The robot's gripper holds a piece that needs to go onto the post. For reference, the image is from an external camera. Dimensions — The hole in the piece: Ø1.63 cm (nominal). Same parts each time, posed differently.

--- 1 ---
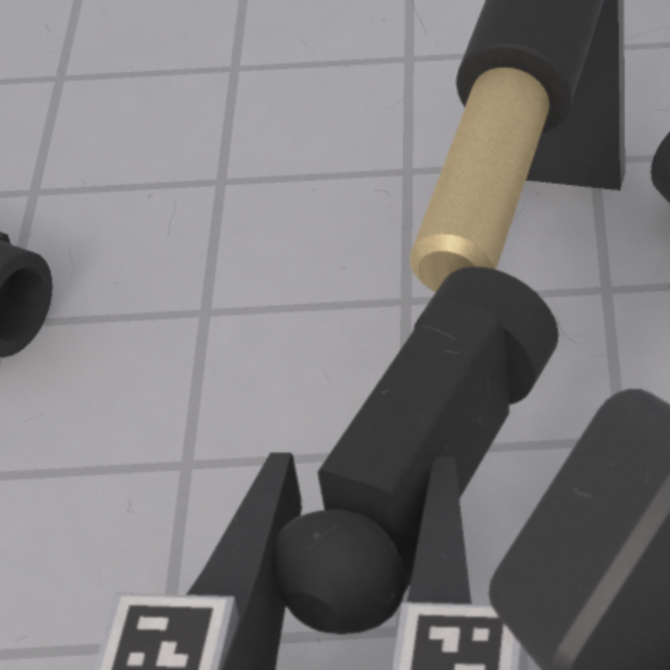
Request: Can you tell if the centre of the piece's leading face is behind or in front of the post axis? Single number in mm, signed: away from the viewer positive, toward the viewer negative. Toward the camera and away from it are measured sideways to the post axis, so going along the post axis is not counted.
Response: 3.3
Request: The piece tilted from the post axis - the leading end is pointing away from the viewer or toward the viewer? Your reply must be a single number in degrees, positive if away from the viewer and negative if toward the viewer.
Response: -4
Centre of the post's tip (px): (449, 274)
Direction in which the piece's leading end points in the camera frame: [0.39, -0.65, 0.65]

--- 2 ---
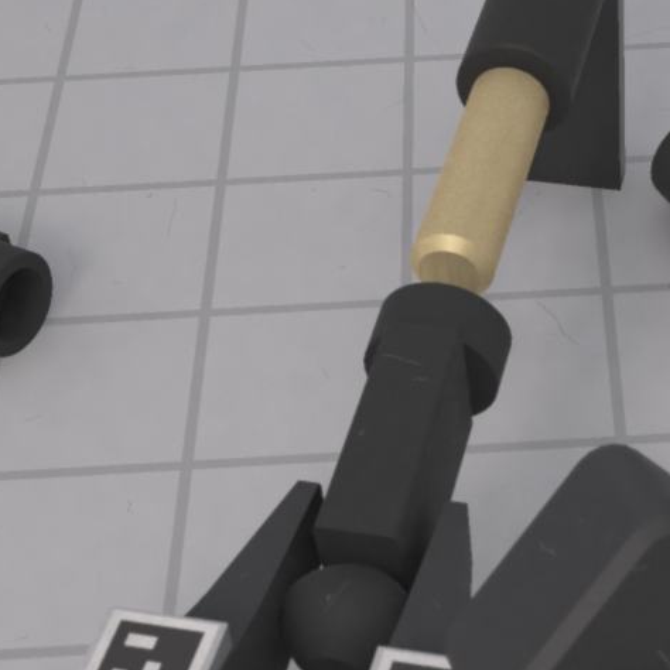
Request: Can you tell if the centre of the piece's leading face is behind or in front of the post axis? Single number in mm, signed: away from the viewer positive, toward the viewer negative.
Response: -0.8
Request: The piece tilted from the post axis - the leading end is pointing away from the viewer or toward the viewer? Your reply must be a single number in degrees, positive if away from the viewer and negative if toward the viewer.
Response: -4
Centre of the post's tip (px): (449, 274)
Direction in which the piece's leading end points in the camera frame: [0.20, -0.74, 0.65]

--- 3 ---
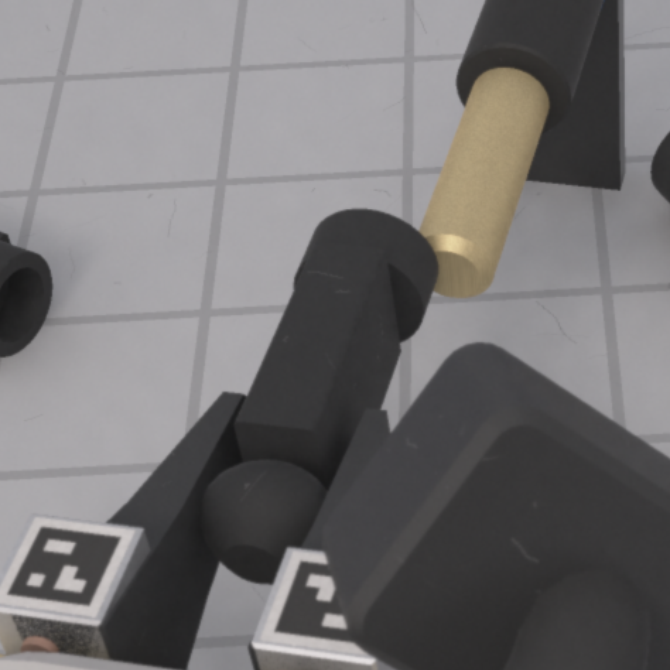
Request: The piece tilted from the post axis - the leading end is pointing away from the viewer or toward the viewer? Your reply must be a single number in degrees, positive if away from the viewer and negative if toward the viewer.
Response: 0
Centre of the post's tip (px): (449, 274)
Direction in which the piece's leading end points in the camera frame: [0.20, -0.69, 0.70]

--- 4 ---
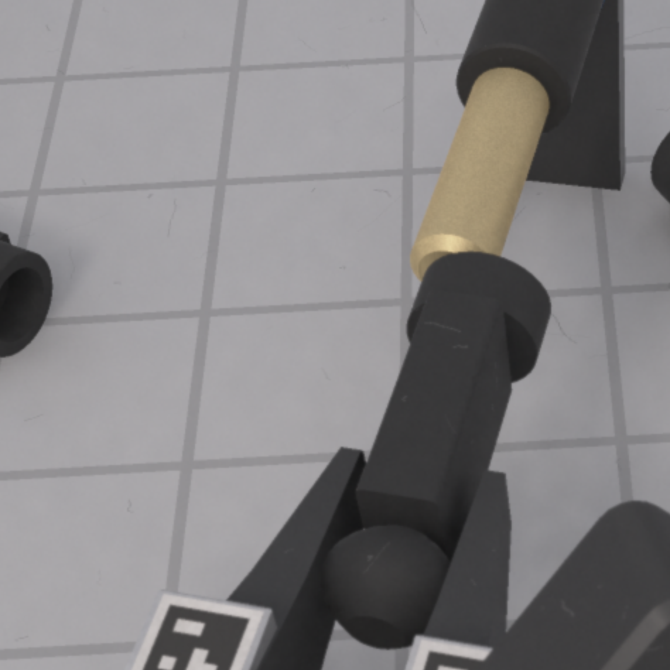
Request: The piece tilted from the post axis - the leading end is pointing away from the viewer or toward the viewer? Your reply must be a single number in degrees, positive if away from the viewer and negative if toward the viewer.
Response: -5
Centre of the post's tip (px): (449, 274)
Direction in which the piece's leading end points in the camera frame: [0.22, -0.75, 0.63]

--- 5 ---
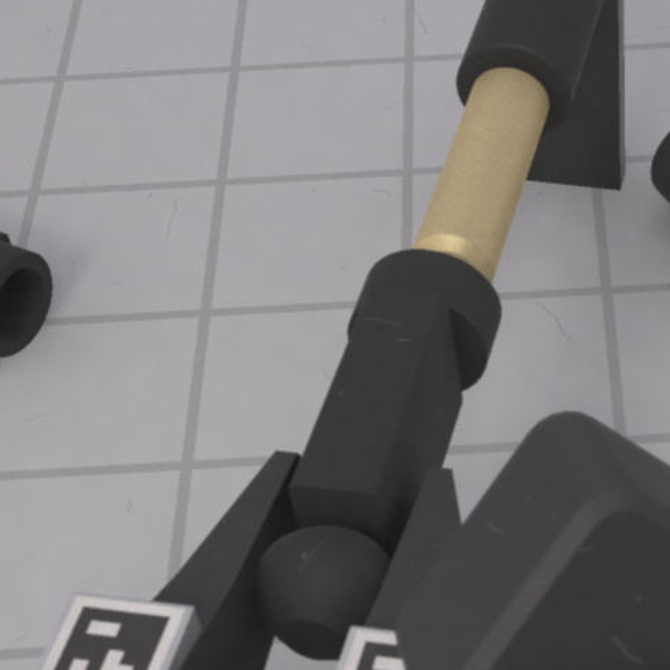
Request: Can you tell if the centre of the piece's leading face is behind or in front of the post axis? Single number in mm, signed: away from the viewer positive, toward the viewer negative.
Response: -11.6
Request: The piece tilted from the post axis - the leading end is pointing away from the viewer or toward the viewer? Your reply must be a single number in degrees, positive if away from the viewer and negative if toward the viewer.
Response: 0
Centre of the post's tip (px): (449, 274)
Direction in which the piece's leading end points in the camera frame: [0.20, -0.69, 0.70]

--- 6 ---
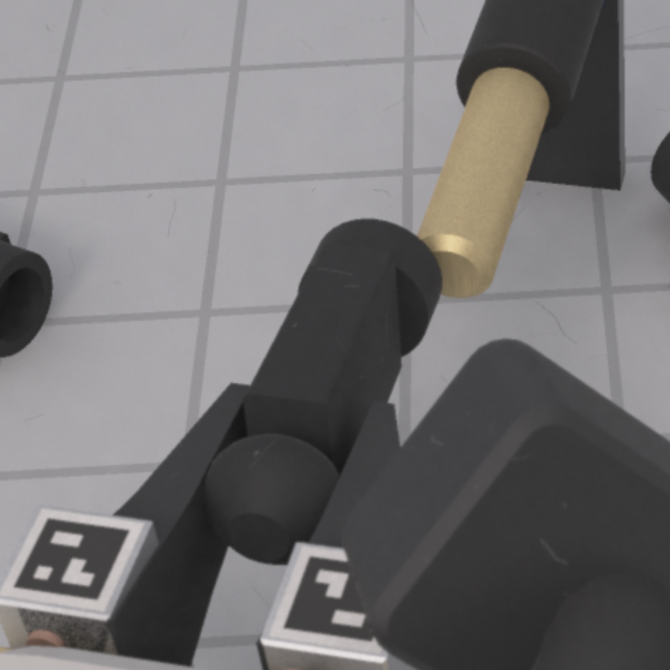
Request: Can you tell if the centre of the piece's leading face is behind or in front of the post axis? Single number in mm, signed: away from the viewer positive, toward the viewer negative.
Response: 3.8
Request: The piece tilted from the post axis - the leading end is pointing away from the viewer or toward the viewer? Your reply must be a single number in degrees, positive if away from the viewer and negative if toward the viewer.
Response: 8
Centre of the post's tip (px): (449, 274)
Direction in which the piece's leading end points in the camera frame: [0.18, -0.58, 0.80]

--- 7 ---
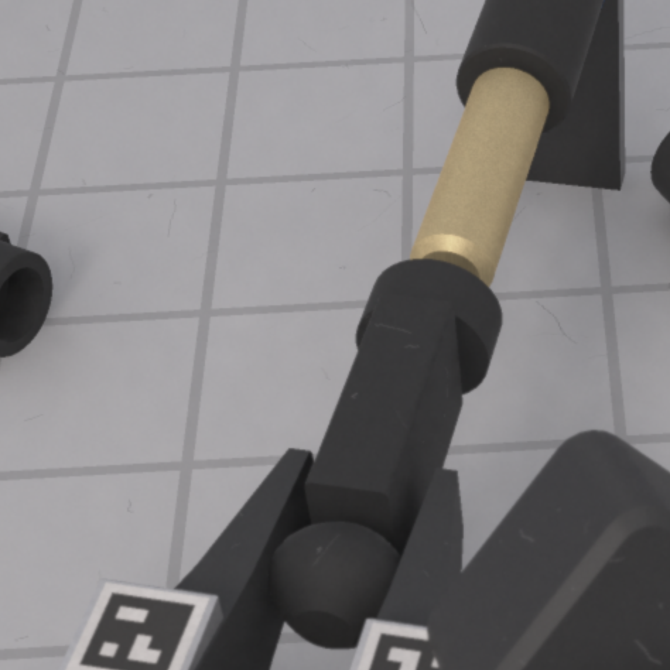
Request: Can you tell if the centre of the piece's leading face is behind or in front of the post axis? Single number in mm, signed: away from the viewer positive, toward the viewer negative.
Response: 0.0
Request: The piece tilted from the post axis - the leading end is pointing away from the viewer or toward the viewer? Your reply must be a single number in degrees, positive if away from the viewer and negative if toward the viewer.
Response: 0
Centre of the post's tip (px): (449, 274)
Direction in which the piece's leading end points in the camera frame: [0.20, -0.69, 0.70]

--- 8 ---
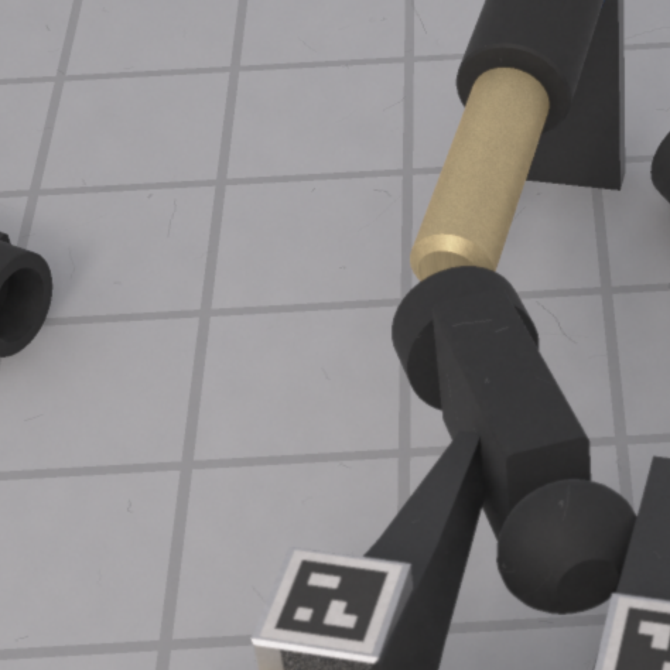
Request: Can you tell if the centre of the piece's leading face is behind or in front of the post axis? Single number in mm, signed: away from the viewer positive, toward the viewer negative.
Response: 0.7
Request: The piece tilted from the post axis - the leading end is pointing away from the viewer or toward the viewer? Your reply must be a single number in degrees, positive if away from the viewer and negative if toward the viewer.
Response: 19
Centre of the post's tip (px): (449, 274)
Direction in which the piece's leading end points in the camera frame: [-0.31, -0.54, 0.78]
